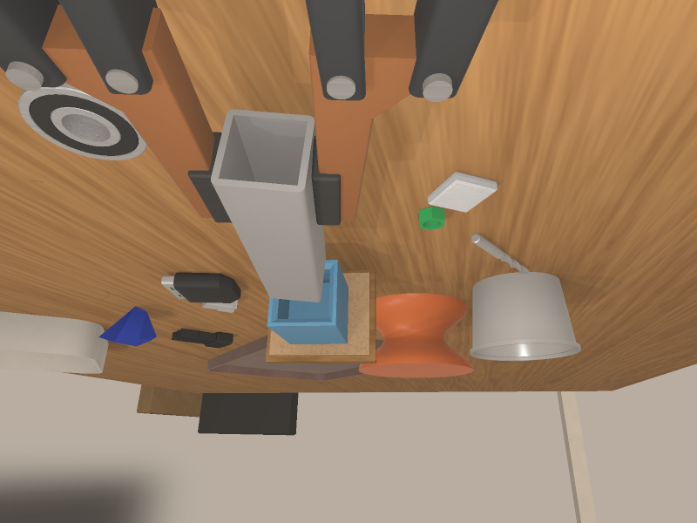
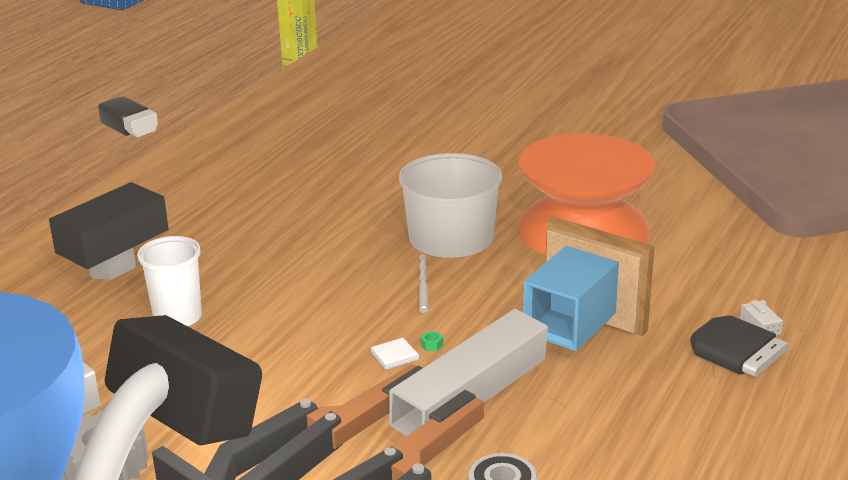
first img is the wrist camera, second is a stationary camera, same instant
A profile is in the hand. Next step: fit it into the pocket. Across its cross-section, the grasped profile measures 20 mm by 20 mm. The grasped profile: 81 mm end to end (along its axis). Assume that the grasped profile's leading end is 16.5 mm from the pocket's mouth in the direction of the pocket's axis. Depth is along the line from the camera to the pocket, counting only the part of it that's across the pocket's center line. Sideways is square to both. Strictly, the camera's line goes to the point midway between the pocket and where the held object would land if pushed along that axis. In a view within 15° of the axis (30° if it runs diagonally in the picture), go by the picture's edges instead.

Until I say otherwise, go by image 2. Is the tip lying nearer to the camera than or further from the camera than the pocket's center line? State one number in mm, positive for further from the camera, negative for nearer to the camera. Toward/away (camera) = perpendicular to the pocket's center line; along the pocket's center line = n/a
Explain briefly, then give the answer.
Image 2: tip at (529, 334), pocket at (550, 316)
Image 1: tip at (297, 275), pocket at (303, 292)
Let g be the gap along the axis, d the offset away from image 2's camera, and s the offset downward in image 2
s ≈ -0.2 mm
In image 2 it looks 12.8 mm out along the axis: 0.68 g + 0.74 d = 12.8
In image 1 it looks 2.1 mm across the axis (right is positive): 0.96 d - 0.28 s = 2.1
Solving: g = 16.5 mm, d = 2.1 mm
Final answer: +2.1

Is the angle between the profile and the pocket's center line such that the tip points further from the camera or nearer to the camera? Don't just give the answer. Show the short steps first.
Tip at (529, 334)
50 mm back along its center line: (456, 383)
If it were straight, that would be at (468, 388)
The difference has a component of 6.8 px further from the camera
At about 1.58 px/mm, that's 6.8 / 1.58 = 4.3 mm
Its rear end leans asin(4.3 / 50) = 5° that way, so its tip points nearer to the camera
Final answer: nearer

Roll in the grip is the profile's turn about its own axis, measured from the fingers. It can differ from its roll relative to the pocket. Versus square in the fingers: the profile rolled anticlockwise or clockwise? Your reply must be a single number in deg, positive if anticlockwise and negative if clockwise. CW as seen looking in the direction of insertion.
-4

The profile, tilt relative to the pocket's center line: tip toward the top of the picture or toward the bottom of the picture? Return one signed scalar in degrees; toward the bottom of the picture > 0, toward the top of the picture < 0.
+6
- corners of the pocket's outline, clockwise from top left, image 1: (279, 268), (329, 267), (327, 317), (275, 317)
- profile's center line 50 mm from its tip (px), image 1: (282, 215)
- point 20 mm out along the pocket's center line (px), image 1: (291, 276)
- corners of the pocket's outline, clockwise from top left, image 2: (530, 289), (571, 302), (569, 342), (529, 328)
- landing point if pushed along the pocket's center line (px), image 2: (547, 318)
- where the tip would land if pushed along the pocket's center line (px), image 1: (306, 288)
